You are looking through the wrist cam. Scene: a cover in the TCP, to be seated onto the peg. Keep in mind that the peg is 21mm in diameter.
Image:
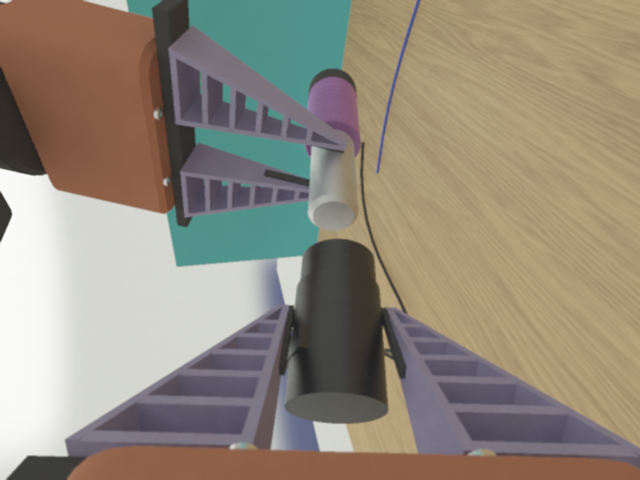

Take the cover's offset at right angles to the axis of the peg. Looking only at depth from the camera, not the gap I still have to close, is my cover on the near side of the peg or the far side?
It's on the far side.
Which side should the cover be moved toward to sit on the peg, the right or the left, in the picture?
left
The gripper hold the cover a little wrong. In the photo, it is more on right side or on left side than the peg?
Right side
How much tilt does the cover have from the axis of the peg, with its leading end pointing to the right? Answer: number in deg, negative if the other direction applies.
1
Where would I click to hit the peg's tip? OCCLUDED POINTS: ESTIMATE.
[333, 216]
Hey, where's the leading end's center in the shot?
[338, 261]
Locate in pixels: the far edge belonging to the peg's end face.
[333, 230]
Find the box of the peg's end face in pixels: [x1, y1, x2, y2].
[312, 201, 353, 230]
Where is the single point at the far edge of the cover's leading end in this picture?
[338, 282]
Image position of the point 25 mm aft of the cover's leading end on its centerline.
[337, 319]
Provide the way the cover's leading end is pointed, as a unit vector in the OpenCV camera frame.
[0.05, -0.77, 0.64]
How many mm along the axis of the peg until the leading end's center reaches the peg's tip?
20.5 mm
